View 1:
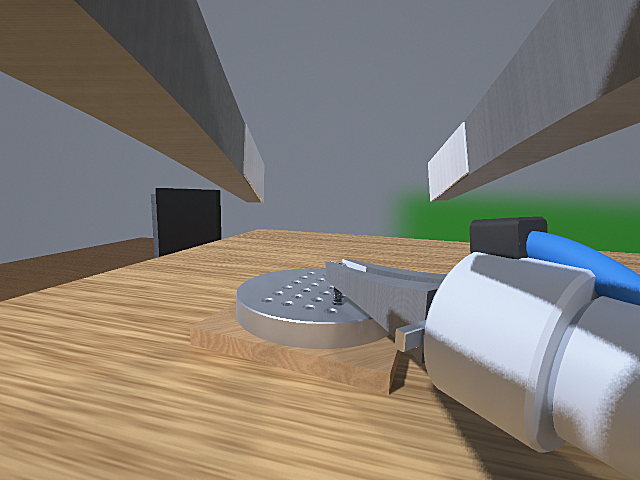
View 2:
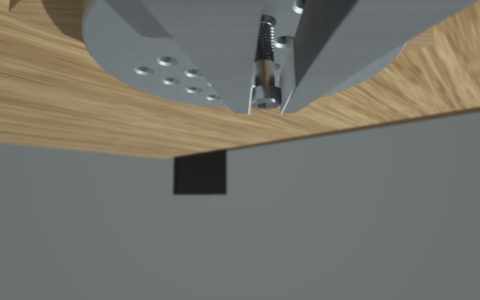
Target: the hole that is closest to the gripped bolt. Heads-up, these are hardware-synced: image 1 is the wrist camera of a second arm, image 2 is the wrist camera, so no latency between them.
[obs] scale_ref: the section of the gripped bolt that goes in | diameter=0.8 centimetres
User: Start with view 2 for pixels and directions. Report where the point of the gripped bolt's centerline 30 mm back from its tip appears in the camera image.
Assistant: (265,99)

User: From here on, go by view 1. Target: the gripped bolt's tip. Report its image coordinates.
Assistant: (337,301)

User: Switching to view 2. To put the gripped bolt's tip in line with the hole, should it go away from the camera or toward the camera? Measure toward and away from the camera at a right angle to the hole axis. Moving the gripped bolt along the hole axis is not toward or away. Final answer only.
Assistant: Toward

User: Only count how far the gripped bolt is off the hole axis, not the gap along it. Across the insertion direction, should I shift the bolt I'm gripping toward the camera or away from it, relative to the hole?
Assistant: I should shift it toward the camera.

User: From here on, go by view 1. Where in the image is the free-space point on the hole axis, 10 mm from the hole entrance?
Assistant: (338,291)

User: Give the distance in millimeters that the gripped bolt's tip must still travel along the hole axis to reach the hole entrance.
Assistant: 1 mm

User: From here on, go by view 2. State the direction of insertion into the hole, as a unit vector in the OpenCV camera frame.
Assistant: [-0.01, -0.99, 0.15]

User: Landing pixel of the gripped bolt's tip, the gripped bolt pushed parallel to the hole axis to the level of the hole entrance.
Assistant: (263,24)

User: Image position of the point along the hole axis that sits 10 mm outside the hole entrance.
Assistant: (263,46)

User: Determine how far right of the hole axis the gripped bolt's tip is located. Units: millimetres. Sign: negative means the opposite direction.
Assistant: 0

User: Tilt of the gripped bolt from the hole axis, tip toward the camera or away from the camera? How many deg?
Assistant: 0 deg

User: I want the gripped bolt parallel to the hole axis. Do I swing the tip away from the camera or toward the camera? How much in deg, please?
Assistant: 0 deg

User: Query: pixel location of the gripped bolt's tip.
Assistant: (263,26)

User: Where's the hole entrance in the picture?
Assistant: (262,22)

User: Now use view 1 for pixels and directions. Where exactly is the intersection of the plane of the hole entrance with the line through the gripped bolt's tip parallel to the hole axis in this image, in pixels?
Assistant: (337,302)

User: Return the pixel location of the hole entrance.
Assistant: (338,303)
